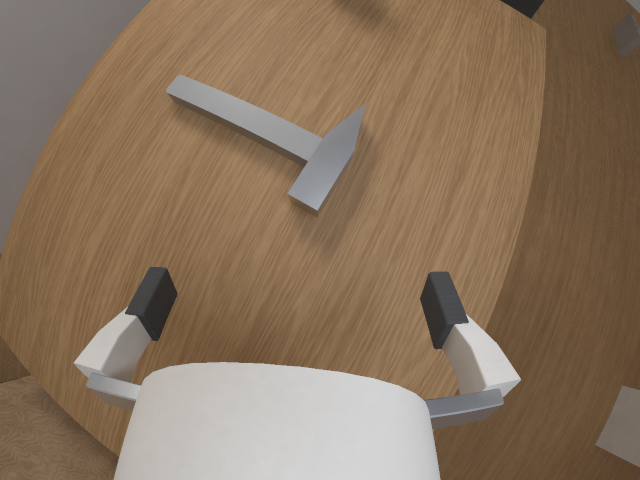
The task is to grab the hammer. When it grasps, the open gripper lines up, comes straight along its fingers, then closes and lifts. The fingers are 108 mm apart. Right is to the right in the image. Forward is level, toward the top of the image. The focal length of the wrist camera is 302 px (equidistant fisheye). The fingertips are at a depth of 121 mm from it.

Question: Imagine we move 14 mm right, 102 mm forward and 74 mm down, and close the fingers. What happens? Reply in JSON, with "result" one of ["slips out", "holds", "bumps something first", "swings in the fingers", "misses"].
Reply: {"result": "misses"}

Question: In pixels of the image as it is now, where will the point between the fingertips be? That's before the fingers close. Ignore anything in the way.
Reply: [325, 139]
